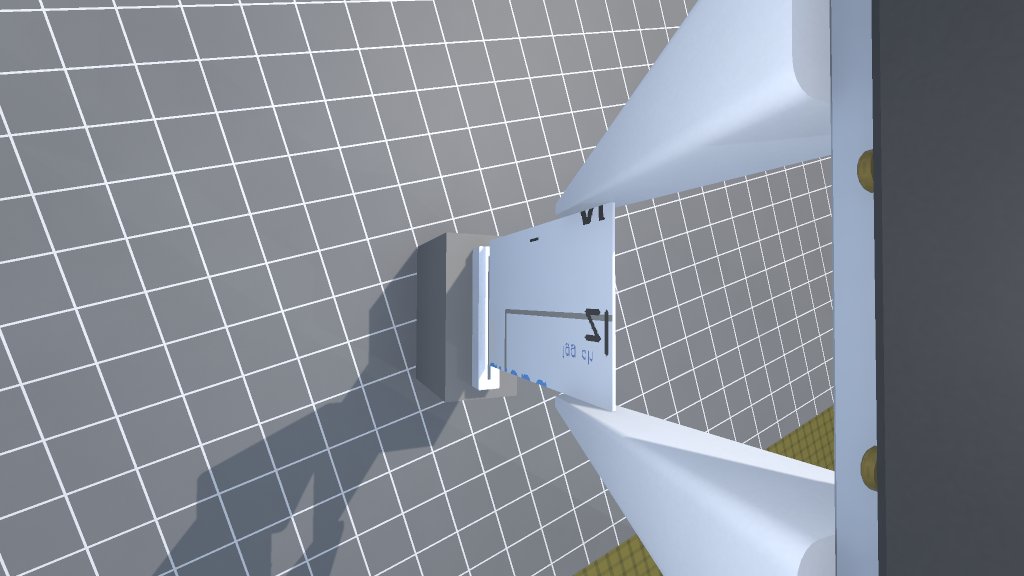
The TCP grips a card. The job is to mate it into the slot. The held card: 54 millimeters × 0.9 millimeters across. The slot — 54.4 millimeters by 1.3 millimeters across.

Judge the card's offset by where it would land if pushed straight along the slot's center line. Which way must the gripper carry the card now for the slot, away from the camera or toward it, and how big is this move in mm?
Away from the camera, 2 mm.

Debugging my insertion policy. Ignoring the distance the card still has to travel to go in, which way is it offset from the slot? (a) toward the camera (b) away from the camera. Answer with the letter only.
a

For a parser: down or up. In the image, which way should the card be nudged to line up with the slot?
down
